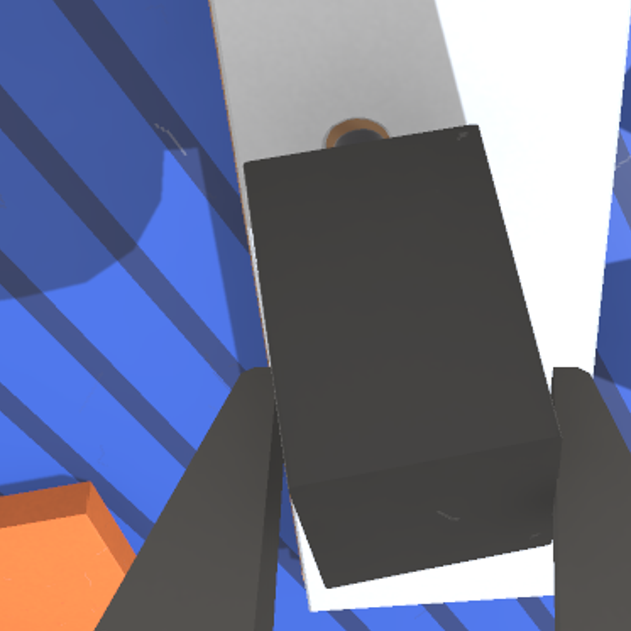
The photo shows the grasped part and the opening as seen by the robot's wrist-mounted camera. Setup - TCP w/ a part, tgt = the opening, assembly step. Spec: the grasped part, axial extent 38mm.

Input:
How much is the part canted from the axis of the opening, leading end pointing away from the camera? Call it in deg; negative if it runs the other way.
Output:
-15
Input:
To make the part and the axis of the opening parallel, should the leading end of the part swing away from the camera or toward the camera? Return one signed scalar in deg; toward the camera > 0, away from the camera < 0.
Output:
-15
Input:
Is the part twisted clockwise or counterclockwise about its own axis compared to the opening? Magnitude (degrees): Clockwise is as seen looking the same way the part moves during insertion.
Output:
Counterclockwise, 4°
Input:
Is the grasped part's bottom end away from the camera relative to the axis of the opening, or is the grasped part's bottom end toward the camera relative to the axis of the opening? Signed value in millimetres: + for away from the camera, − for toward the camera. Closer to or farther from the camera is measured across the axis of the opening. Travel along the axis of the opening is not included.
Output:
-4.2
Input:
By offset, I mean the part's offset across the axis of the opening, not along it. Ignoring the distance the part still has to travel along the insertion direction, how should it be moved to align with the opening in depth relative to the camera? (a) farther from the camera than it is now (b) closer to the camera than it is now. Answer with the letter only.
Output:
a
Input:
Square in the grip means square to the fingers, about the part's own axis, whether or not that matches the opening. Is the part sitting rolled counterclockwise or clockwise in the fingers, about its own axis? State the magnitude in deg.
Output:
Counterclockwise, 1°
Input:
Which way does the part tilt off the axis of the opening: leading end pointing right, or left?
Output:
Left
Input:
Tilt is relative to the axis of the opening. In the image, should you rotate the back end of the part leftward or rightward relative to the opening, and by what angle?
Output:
Leftward, 8°
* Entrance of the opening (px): (360, 172)
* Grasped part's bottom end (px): (362, 164)
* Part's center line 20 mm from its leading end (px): (396, 336)
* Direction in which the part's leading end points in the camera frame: [-0.20, -0.86, 0.47]
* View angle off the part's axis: 49°
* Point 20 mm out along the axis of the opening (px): (363, 298)
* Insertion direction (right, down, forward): [-0.09, -0.71, 0.70]
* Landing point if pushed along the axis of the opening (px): (361, 136)
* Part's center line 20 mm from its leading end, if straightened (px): (366, 297)
